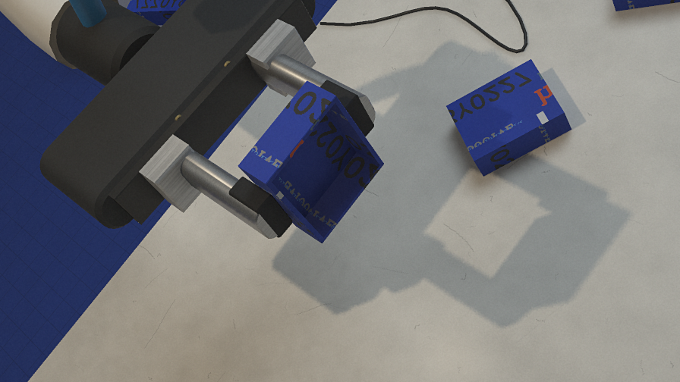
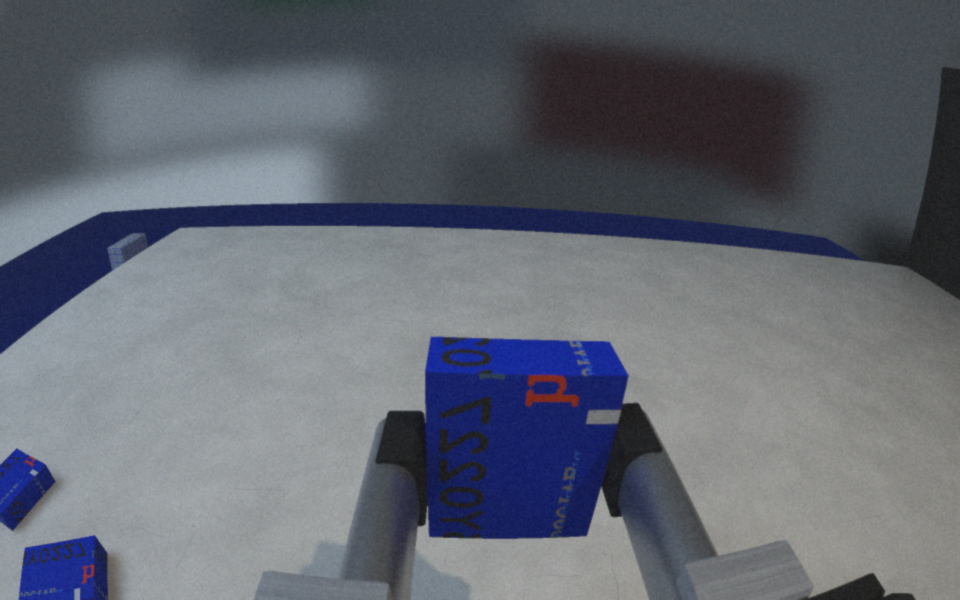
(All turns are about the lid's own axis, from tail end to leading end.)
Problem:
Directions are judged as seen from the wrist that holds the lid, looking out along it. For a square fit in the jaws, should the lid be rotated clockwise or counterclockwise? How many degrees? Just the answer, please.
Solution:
counterclockwise, 3 deg
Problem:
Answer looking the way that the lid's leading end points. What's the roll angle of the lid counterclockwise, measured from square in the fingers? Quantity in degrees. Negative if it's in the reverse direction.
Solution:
-3
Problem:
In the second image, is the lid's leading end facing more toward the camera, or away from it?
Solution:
away
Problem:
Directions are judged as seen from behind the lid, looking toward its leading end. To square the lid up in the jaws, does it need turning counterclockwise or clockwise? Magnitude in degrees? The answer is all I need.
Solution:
counterclockwise, 3 deg
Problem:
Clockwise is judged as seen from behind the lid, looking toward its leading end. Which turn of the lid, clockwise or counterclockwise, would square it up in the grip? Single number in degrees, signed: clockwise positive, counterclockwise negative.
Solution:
-3
